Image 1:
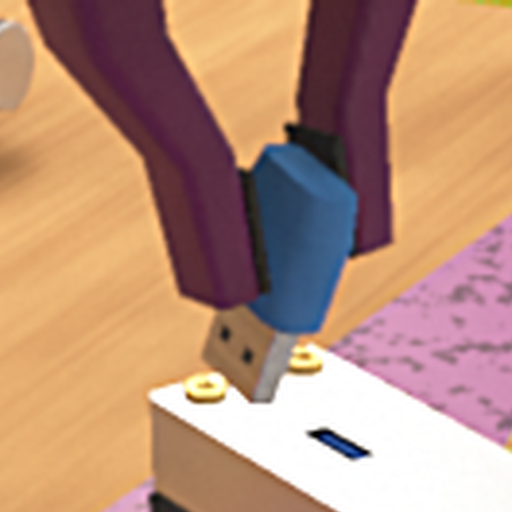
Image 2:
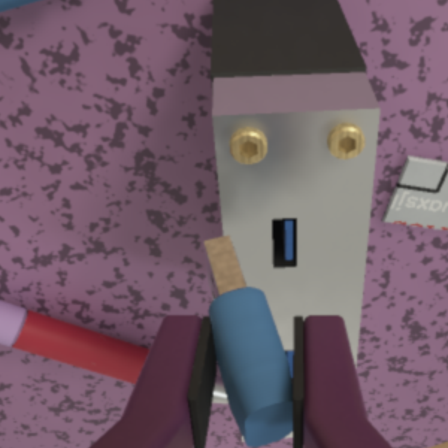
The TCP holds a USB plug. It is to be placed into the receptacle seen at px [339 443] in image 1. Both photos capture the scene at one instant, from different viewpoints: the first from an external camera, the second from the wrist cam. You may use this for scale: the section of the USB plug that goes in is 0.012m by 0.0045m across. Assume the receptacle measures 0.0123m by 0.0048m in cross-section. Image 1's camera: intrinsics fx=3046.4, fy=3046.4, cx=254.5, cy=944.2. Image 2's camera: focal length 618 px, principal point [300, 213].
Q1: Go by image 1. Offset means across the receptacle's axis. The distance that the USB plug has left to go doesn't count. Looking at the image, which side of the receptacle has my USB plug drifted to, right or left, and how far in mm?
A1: Left, 13 mm
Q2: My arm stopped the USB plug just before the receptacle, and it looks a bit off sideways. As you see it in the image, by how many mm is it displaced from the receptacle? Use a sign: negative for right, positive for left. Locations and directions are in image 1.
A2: +13 mm
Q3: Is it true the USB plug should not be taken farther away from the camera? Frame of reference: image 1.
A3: No
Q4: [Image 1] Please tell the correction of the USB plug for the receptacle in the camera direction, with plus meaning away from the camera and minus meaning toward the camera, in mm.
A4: +2 mm
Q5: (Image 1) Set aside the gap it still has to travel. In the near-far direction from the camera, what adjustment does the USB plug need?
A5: Move it farther from the camera.
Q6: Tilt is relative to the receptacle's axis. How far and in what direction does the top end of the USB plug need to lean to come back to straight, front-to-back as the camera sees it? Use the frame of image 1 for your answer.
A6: 3.0° away from the camera
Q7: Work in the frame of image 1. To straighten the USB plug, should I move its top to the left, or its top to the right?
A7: Top to the left
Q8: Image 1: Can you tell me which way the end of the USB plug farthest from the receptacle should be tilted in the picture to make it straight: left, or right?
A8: Left
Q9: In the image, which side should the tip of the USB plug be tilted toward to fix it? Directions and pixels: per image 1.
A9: Right
